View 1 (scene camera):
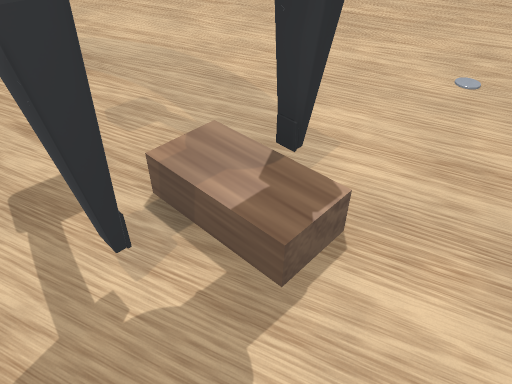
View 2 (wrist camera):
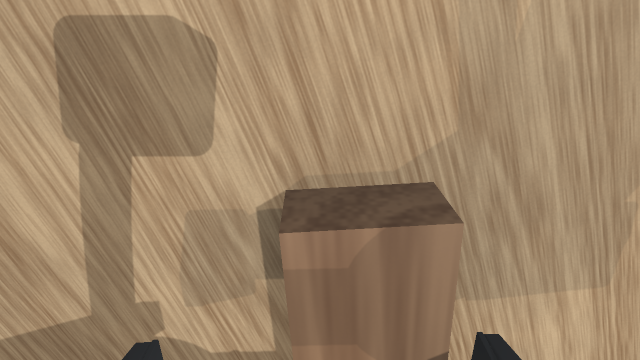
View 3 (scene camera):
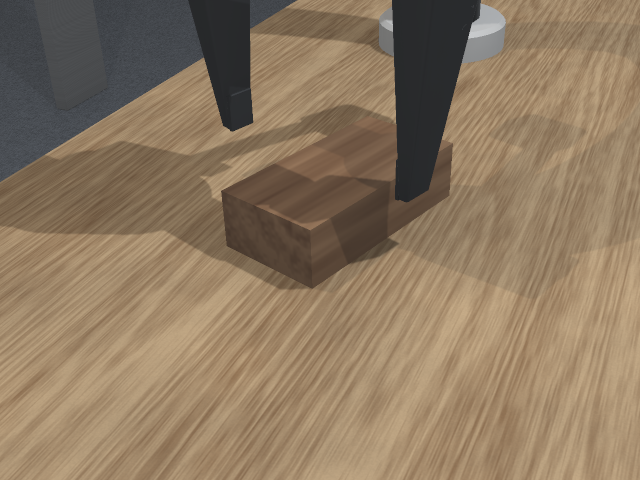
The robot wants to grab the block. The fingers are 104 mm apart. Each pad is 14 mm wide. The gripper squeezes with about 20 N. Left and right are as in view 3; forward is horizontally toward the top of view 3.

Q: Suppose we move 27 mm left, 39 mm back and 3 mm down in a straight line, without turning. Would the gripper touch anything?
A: No
